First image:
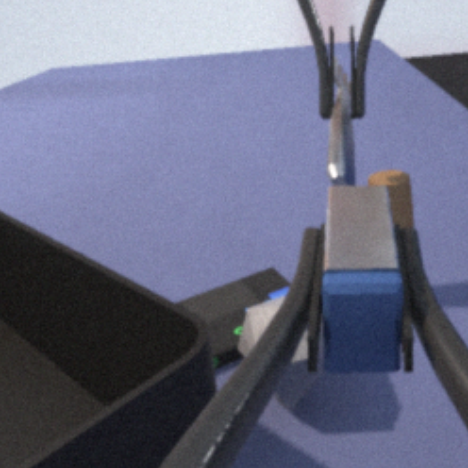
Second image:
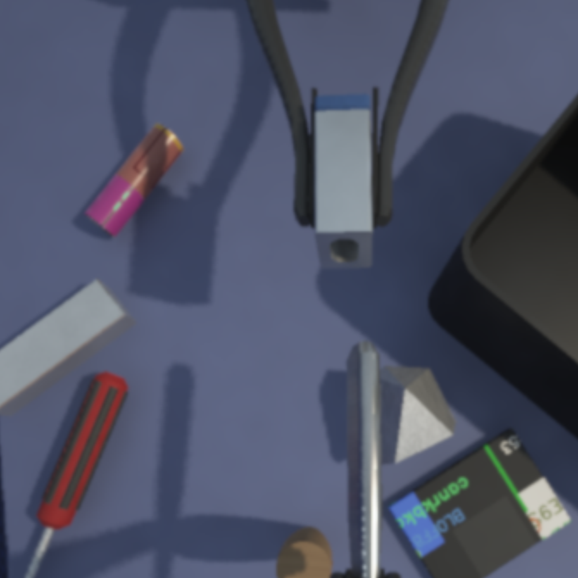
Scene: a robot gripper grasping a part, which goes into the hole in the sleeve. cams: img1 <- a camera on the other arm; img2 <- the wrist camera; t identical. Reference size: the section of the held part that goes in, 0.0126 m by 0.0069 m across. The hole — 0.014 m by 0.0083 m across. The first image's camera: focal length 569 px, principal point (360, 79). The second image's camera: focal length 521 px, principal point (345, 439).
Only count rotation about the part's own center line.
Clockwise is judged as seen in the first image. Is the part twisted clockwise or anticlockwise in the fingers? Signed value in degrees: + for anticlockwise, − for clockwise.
28
